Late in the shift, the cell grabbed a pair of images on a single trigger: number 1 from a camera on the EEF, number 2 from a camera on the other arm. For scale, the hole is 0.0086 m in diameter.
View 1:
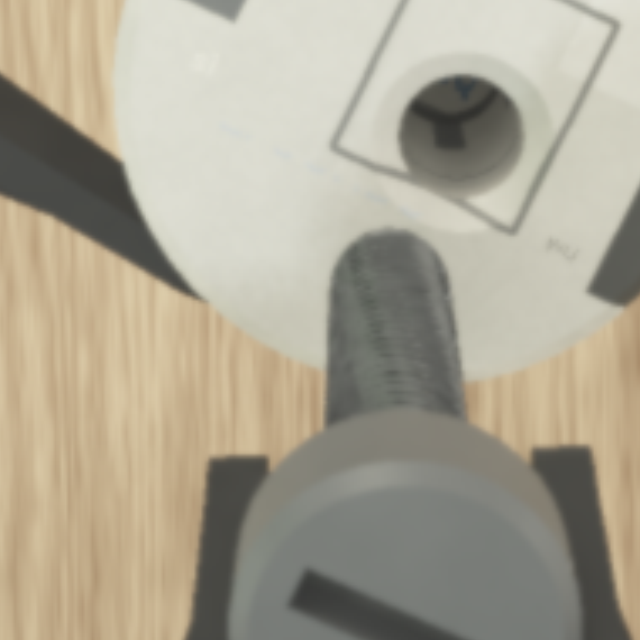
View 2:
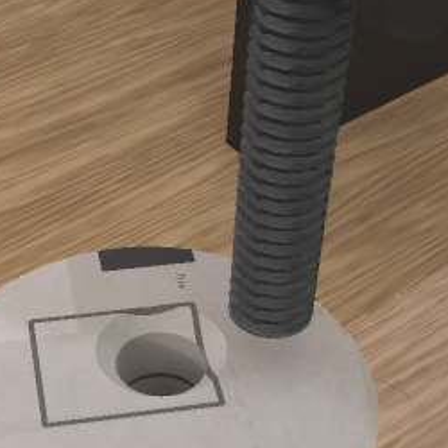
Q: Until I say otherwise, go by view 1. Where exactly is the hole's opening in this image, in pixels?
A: (462, 142)
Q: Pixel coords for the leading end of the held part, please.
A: (389, 284)
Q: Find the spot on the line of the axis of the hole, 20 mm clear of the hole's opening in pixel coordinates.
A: (477, 215)
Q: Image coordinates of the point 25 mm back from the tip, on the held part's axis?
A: (396, 419)
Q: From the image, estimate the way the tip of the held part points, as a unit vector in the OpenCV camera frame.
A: [0.00, -0.17, 0.99]
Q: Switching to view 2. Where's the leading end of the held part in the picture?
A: (269, 312)
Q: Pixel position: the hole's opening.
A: (161, 349)
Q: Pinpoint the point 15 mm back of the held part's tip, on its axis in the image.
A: (284, 177)
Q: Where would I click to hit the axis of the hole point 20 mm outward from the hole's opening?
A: (164, 172)
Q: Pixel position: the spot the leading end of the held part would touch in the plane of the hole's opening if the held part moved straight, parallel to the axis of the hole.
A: (267, 341)
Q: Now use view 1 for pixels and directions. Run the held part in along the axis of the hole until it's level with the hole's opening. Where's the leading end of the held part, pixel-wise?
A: (389, 269)
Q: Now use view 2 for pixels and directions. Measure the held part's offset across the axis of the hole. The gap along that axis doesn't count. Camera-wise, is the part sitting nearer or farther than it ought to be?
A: farther
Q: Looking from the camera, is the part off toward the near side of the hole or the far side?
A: Far side
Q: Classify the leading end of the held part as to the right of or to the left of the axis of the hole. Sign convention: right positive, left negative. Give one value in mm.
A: 9.8
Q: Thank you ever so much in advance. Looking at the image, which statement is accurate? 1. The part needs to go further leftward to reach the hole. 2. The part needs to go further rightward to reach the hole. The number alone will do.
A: 1
